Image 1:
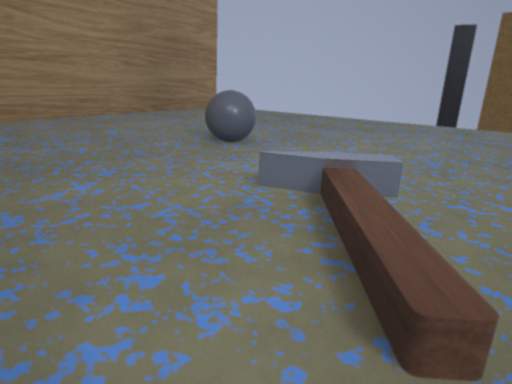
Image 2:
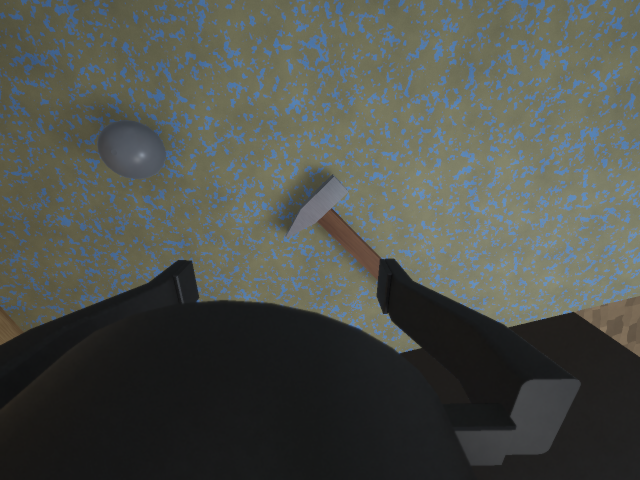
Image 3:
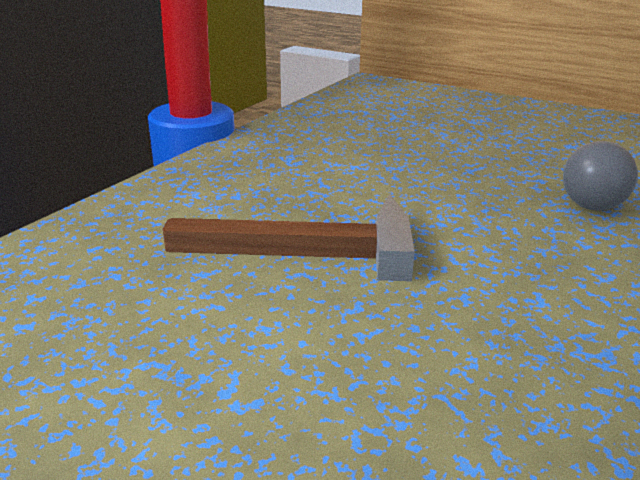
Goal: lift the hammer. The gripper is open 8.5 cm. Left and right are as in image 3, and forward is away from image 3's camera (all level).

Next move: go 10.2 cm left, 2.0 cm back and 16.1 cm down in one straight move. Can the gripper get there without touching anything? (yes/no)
yes
